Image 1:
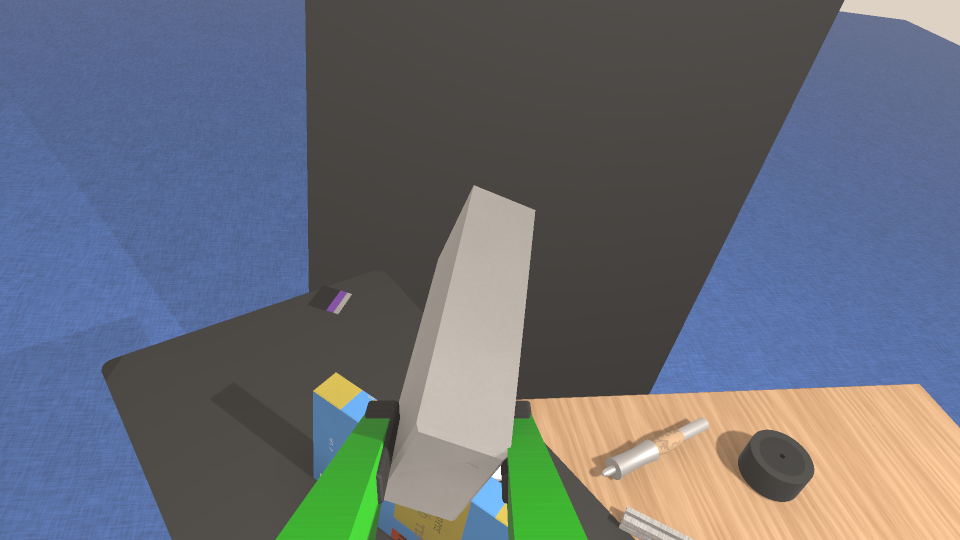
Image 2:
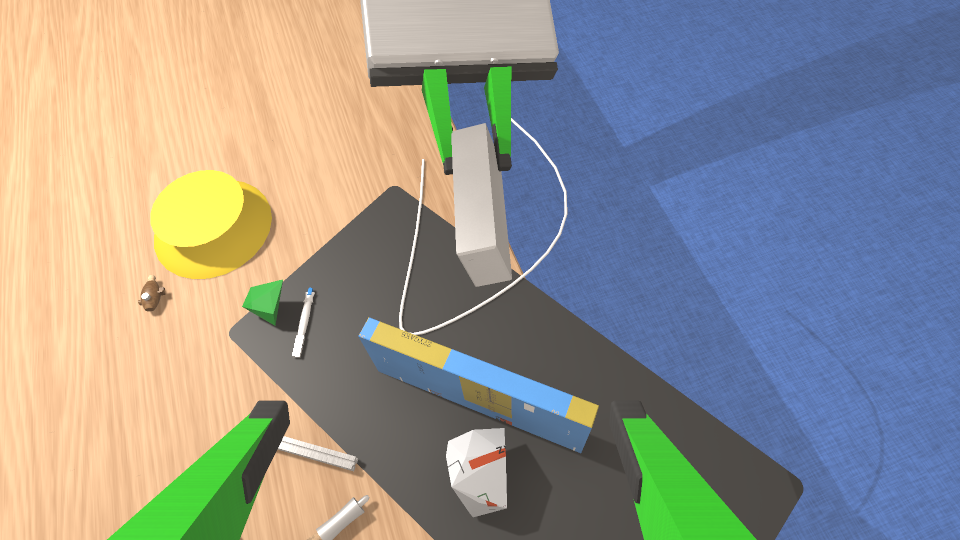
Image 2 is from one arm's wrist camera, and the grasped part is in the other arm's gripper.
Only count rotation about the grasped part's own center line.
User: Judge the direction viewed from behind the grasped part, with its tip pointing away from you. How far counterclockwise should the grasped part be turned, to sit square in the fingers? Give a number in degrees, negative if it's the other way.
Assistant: 22

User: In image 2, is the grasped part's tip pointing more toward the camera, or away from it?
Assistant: toward

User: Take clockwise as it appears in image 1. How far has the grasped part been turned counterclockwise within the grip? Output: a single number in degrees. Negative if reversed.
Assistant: -22

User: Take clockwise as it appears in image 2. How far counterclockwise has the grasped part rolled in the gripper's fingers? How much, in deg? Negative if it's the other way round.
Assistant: 22

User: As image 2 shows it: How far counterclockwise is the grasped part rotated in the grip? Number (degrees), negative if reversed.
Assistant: 22
